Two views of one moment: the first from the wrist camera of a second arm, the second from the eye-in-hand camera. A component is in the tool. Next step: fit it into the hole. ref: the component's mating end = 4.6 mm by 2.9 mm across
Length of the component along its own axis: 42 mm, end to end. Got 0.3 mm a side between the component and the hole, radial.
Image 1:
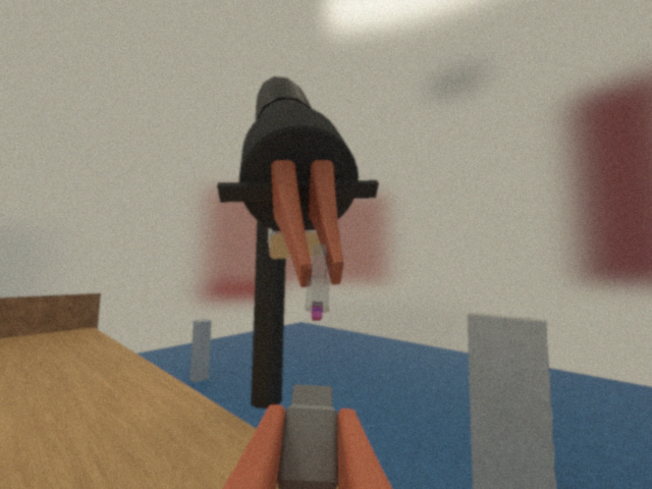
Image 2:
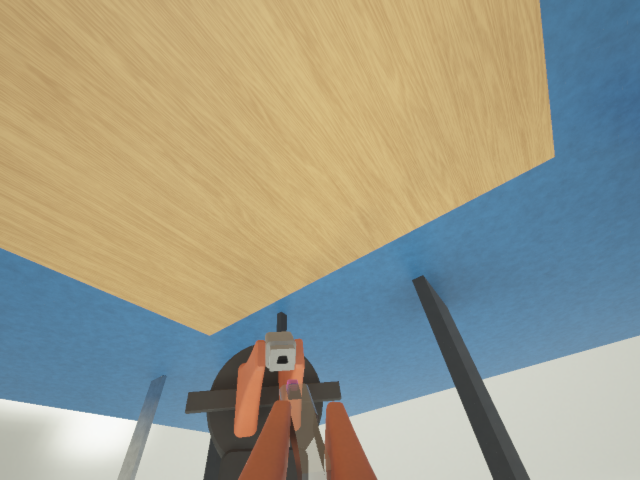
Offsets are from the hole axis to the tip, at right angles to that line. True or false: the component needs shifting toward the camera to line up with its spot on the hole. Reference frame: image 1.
True
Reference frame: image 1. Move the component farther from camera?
No
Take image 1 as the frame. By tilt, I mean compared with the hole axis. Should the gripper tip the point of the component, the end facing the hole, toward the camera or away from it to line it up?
Toward the camera
